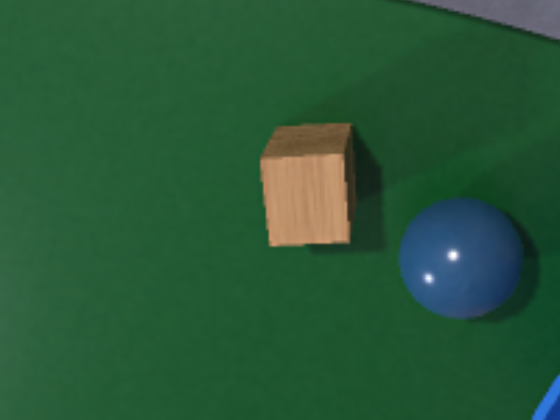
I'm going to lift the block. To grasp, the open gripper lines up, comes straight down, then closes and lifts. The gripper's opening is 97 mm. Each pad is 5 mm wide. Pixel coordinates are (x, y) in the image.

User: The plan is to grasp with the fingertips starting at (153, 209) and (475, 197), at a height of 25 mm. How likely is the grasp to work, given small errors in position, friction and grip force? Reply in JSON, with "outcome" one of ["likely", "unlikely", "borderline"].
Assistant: {"outcome": "likely"}
